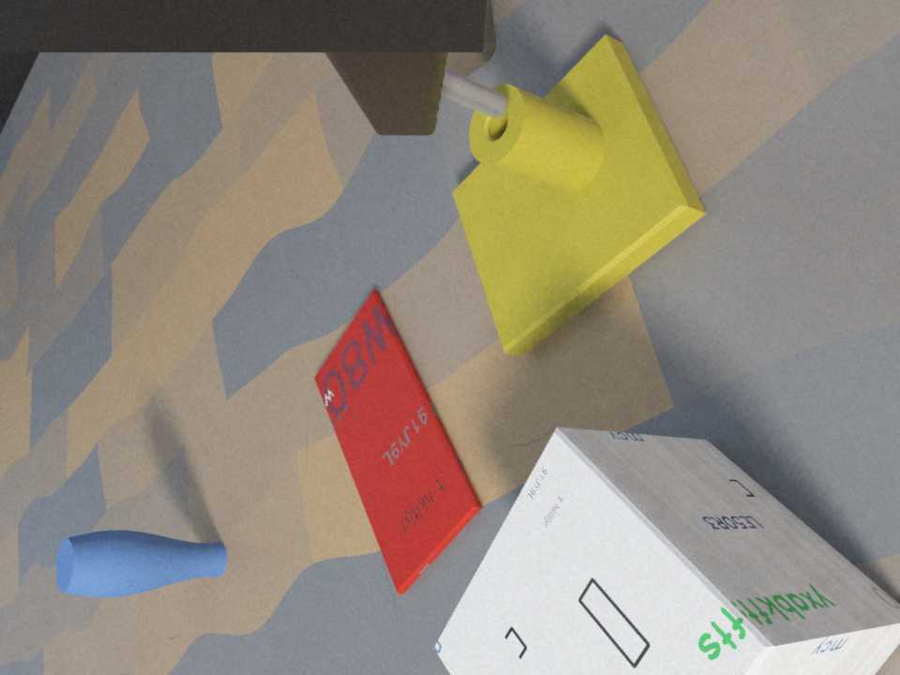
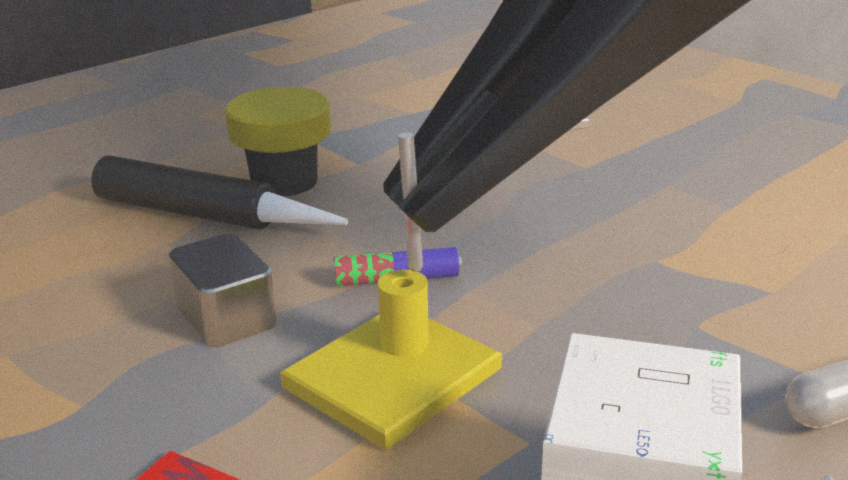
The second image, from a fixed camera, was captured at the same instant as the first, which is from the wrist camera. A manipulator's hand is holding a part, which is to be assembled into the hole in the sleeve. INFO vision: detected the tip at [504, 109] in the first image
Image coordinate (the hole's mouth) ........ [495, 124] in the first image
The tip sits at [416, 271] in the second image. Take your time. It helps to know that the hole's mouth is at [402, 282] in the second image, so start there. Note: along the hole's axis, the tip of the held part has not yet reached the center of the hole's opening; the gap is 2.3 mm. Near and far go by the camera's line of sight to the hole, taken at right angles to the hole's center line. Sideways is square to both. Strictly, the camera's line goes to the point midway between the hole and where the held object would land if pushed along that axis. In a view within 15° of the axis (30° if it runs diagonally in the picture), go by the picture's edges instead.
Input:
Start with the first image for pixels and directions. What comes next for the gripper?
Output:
Tilt the part's tail end 2° down in the image and 3° toward the camera, pivoting on its tip. Shift the part 3.0 mm down in the image and 3.7 mm away from the camera. Then push it straight in.
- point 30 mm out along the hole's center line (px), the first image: [360, 72]
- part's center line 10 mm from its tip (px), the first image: [461, 89]
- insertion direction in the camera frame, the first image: [0.76, 0.12, 0.63]
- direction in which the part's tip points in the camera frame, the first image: [0.77, 0.18, 0.61]
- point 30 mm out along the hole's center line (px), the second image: [399, 191]
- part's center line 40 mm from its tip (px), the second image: [406, 146]
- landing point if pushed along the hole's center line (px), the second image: [416, 277]
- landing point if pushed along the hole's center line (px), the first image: [513, 113]
